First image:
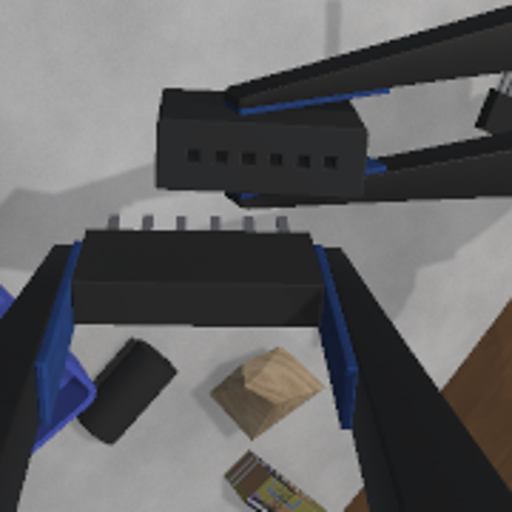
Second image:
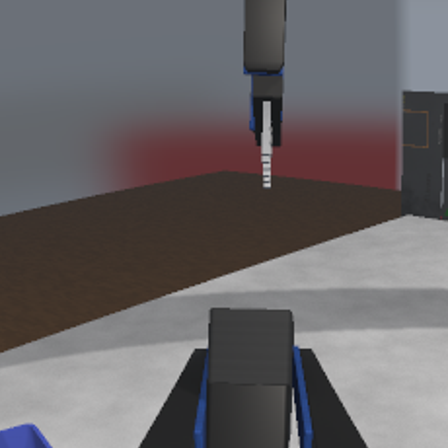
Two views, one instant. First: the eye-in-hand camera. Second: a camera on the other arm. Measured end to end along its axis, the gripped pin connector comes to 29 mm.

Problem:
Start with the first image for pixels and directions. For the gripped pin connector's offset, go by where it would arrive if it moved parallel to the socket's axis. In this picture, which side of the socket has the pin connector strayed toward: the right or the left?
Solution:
It has strayed toward the left.
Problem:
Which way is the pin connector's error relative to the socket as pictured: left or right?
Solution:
Left
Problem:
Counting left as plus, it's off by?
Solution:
11 mm
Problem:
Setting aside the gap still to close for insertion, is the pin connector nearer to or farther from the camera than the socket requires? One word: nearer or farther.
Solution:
nearer
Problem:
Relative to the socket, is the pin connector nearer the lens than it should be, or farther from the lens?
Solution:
Nearer
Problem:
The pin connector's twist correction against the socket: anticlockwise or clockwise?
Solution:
The twist correction is clockwise.
